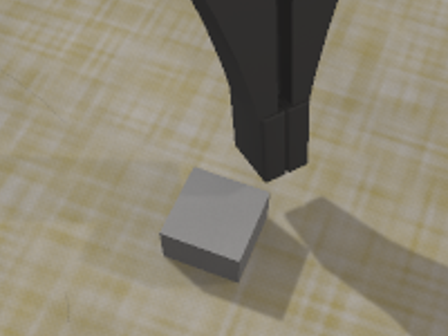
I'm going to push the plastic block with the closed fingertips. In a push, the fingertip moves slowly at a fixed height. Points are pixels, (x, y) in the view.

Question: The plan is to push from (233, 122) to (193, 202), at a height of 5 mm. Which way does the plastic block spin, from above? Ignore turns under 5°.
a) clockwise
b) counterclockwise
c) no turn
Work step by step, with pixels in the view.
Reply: In the view, it goes mostly down.
The center of mass is at (216, 224).
The push's line passes left of the center of mass.
Pushing down, left of the center of mass, turns it counterclockwise.
Answer: b
